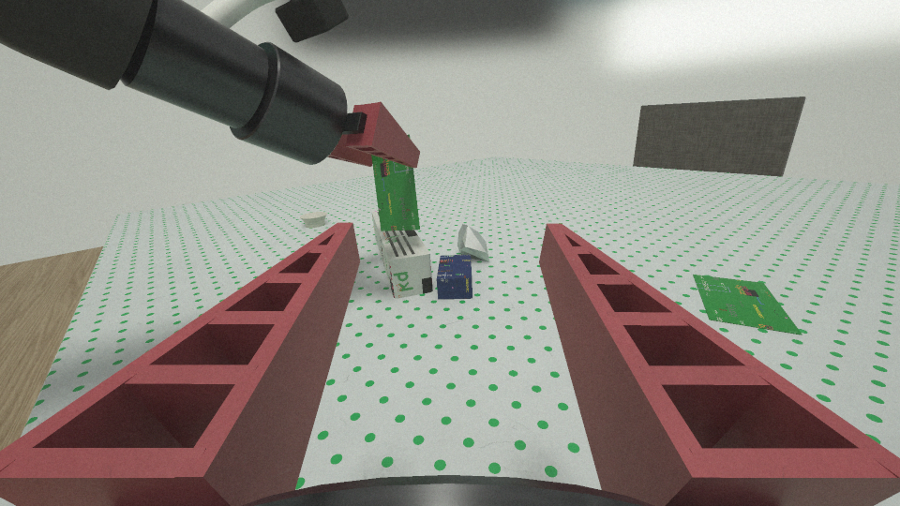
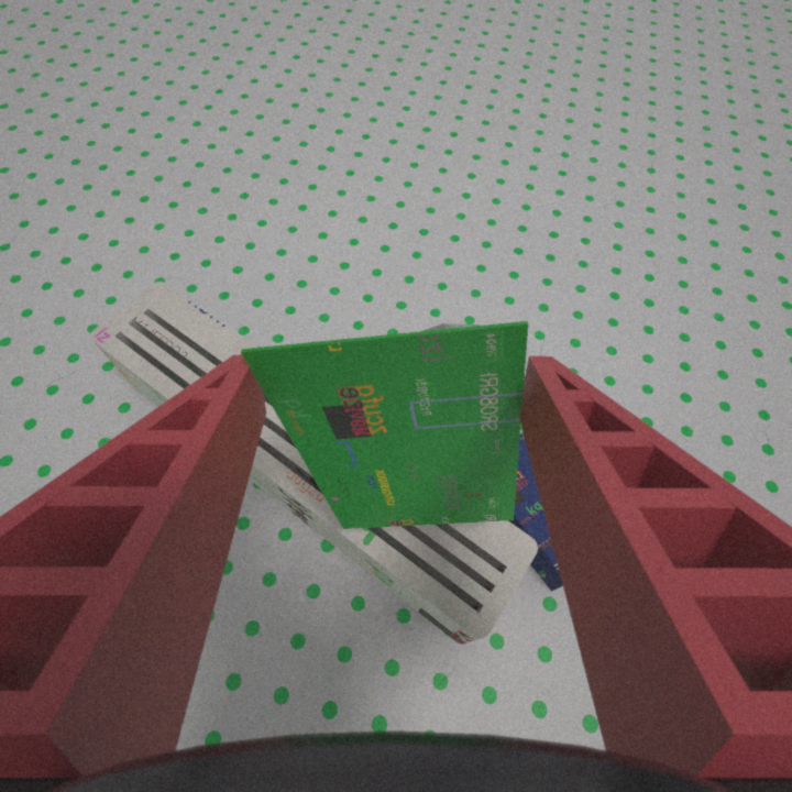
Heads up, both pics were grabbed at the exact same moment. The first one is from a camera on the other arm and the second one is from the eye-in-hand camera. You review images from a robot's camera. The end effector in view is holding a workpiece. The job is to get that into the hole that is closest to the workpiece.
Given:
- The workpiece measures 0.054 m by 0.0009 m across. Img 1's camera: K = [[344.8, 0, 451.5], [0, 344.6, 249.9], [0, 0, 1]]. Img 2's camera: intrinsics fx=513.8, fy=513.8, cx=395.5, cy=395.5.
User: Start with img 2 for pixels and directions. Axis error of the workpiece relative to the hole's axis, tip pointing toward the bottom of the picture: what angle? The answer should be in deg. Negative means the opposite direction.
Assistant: +9
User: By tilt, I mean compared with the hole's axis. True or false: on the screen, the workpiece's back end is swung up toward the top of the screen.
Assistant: True
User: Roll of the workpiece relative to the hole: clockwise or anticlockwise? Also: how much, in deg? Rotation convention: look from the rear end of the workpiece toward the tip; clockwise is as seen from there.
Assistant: anticlockwise, 36°
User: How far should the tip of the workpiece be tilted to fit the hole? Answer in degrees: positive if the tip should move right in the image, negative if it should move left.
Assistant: -10°
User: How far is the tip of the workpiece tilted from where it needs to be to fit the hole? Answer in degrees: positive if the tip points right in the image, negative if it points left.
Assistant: +10°
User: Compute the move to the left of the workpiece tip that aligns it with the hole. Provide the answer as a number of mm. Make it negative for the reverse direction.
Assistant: 0
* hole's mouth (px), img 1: [400, 245]
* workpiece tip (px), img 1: [399, 230]
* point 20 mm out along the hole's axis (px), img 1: [398, 226]
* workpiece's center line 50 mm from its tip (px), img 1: [393, 178]
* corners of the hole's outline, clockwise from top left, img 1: [395, 237], [397, 237], [407, 255], [404, 255]
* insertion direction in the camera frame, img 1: [0.05, 0.93, 0.36]
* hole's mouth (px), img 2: [423, 537]
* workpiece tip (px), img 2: [426, 523]
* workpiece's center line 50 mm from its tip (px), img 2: [405, 439]
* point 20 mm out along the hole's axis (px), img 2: [428, 522]
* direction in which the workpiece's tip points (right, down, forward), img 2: [0.15, 0.60, 0.79]
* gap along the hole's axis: 16 mm
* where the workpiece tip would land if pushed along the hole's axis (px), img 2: [422, 535]
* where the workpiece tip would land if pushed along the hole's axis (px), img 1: [401, 245]
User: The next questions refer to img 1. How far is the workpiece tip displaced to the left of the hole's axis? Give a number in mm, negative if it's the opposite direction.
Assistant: -1
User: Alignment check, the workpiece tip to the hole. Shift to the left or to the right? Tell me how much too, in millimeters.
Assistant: left, 1 mm
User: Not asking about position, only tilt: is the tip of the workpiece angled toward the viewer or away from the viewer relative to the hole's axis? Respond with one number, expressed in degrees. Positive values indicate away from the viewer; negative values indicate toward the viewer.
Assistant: -14
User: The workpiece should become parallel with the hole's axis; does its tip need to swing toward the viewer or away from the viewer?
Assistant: away
